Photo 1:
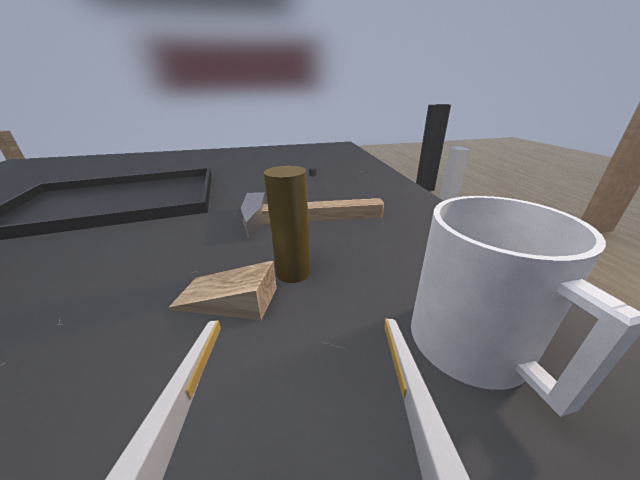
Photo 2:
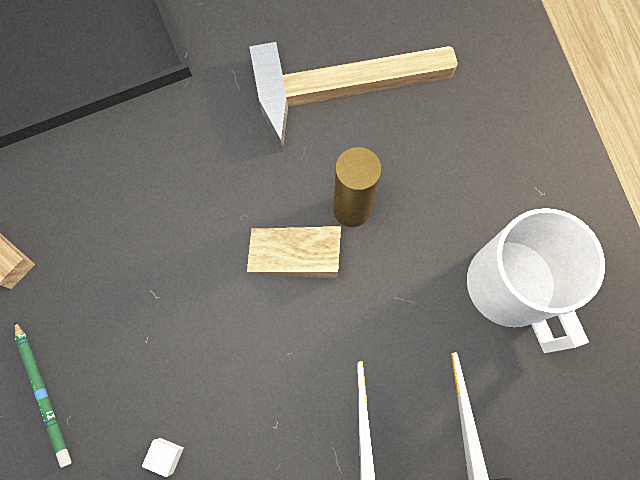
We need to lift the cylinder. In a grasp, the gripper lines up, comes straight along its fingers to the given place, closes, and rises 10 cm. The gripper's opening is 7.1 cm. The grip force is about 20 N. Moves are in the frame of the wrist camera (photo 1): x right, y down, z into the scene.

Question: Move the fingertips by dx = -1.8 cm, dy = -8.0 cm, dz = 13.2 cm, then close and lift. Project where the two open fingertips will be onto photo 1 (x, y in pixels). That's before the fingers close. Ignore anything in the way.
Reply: (253, 192) and (331, 190)

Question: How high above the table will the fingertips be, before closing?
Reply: 9.0 cm

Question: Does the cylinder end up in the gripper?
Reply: Yes.

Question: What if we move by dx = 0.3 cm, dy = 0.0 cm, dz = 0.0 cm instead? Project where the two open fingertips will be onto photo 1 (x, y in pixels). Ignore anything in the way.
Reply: (226, 324) and (391, 322)
